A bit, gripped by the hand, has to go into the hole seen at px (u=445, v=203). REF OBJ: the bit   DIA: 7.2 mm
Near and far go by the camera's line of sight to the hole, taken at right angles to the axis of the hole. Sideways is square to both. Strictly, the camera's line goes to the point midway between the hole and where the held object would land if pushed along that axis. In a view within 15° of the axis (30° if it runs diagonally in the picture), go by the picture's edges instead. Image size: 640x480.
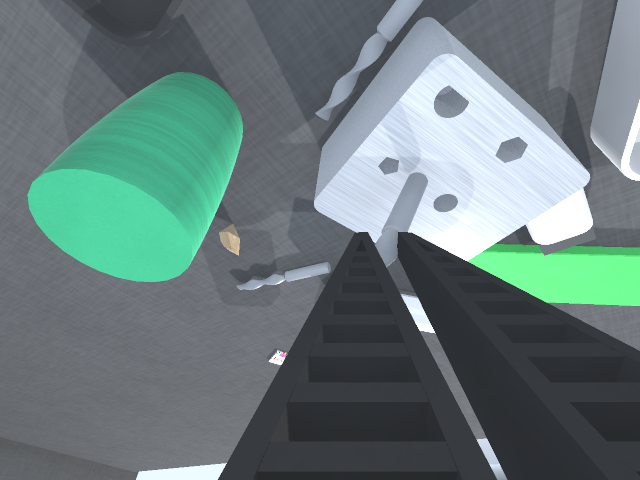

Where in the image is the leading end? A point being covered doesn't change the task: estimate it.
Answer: (418, 180)
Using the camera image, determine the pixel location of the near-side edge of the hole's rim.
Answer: (443, 194)
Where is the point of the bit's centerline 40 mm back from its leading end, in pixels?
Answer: (383, 255)
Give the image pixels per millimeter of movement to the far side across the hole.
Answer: 2.0
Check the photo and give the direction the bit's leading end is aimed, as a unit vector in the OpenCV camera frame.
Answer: [0.42, -0.64, 0.64]
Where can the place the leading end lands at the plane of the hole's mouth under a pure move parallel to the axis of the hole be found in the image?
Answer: (417, 176)
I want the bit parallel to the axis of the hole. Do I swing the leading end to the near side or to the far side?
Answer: Near side
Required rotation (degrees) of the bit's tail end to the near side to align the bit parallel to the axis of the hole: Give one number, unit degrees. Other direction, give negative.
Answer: -8.7
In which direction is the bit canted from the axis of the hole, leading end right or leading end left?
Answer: Right
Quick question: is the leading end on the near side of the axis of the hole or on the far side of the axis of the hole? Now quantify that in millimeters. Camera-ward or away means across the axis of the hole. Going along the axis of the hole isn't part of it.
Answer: Near side, 15.8 mm
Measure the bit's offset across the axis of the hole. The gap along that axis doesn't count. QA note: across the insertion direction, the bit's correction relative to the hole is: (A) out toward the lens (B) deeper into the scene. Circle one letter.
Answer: B
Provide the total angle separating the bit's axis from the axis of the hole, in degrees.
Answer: 20.4 deg
